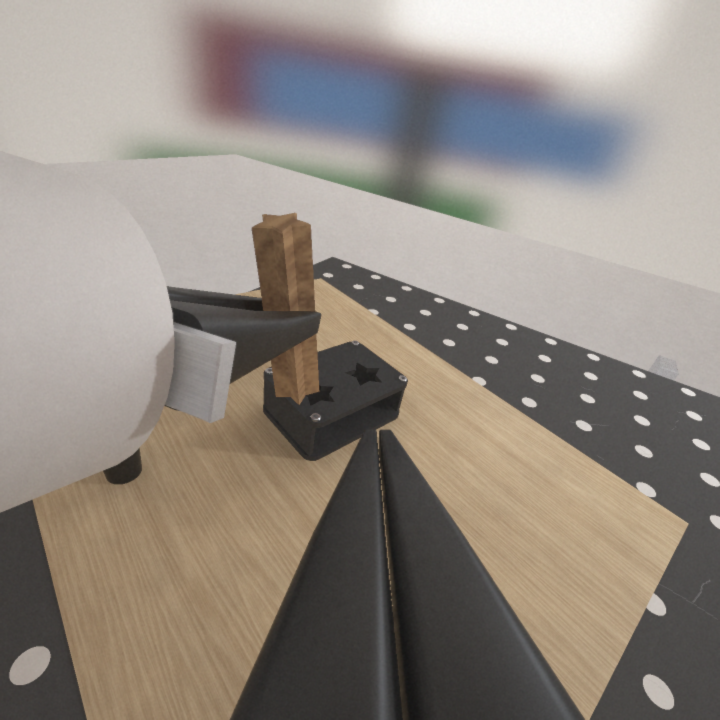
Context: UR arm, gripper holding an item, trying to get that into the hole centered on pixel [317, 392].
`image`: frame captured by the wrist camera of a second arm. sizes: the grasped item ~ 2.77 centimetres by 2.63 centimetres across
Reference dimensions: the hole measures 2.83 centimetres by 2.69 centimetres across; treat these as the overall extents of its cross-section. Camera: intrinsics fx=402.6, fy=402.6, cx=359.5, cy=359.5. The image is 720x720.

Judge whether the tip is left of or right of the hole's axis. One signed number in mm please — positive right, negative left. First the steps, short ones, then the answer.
Tip at (297, 390), hole at (317, 392)
Gap along the axis ≈ 11.2 mm
Pushed straight in, it lands at (296, 403)
Its miss has a component of 20.1 px left
Scale that way ≈ 1.48 px/mm
Offset = 20.1 / 1.48 = 13.6 mm
=> -13.6
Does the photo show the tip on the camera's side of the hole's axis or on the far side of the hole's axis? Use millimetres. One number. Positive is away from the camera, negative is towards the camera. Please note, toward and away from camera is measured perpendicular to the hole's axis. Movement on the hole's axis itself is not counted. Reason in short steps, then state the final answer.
Tip at (297, 390), hole at (317, 392)
Gap along the axis ≈ 11.2 mm
Pushed straight in, it lands at (296, 403)
Its miss has a component of 12.2 px towards the camera
Scale that way ≈ 0.95 px/mm
Offset = 12.2 / 0.95 = 12.8 mm
=> -12.8
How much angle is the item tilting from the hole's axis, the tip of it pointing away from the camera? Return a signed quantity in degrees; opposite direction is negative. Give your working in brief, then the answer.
If it were straight, the item would be seen about 51° from end-on
It's seen about 47° from end-on
Its rear end leans 51 - 47 = 4° towards the camera, so its tip points away from the camera
=> 4
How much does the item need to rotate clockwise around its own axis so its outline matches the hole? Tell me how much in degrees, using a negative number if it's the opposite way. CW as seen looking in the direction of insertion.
26
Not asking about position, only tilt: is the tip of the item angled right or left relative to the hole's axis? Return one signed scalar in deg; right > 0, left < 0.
7
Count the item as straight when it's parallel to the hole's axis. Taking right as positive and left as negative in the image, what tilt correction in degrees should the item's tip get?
-7°
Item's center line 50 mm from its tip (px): (291, 327)
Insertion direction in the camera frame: [-0.15, 0.82, 0.56]
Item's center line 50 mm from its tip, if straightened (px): (302, 323)
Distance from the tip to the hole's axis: 18.7 mm
